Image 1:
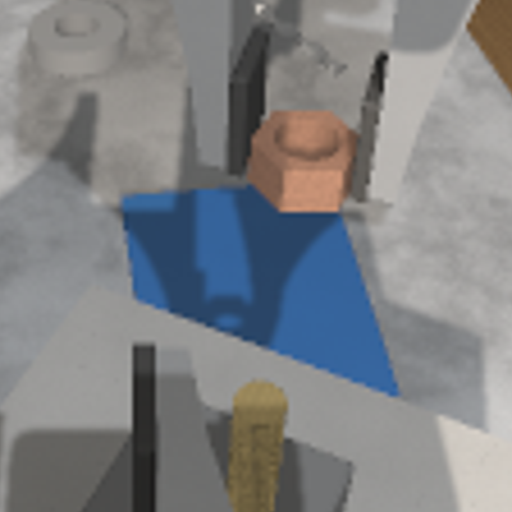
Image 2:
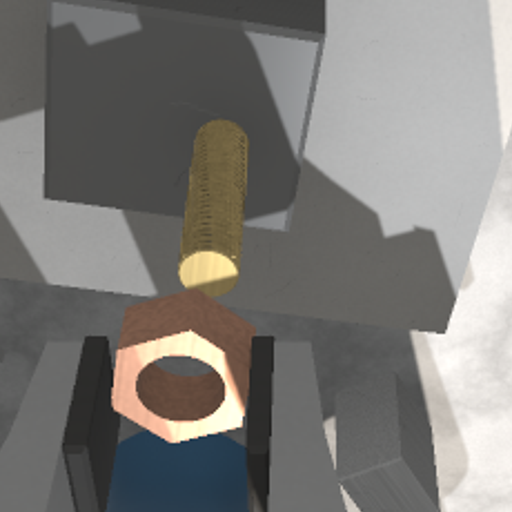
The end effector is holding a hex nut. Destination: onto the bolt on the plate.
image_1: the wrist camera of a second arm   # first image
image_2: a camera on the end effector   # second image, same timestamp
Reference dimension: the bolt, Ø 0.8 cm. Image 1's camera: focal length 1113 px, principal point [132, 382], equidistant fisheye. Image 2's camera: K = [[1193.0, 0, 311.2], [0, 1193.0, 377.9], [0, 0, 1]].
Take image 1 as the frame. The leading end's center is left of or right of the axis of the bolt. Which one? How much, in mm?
right, 2.6 mm
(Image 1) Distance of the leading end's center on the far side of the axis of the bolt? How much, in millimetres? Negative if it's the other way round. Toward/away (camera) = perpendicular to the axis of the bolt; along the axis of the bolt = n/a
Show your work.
Image 1: leading end at [303, 181], bolt at [260, 401]
Image 2: leading end at [186, 344], bolt at [208, 274]
Let g be the gap along the axis, d the offset away from image 1's camera, and s the offset to the right in image 1
s ≈ 2.6 mm
In image 1 it looks 29.0 mm out along the axis: 0.62 g + 0.79 d - 0.01 s = 29.0
In image 2 it looks 7.1 mm out along the axis: 0.62 g - 0.75 d - 0.22 s = 7.1
Solving: g = 29.1 mm, d = 13.9 mm
=> 13.9
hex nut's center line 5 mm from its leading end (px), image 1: [306, 150]
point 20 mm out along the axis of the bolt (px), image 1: [270, 304]
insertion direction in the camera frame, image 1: [0.03, 0.63, 0.78]
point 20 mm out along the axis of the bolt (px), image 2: [197, 383]
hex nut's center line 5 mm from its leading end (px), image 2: [182, 377]
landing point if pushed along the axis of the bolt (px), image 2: [205, 180]
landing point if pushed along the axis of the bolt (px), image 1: [286, 330]
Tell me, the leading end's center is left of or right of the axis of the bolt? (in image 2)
left
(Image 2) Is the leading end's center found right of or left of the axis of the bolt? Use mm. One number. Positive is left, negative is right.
1.6
